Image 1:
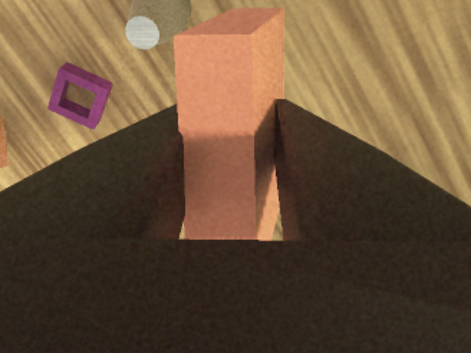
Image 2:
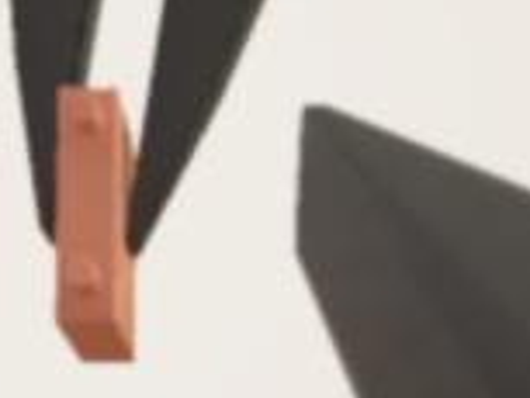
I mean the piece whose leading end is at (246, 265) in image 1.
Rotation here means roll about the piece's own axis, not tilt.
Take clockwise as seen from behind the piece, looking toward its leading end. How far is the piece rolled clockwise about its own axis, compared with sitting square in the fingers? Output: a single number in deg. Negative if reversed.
9
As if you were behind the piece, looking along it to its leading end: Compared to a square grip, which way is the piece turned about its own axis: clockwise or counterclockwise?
Clockwise
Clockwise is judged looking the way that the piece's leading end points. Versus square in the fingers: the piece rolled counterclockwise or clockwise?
Clockwise
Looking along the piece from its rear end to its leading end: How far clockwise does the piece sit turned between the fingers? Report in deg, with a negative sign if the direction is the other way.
9
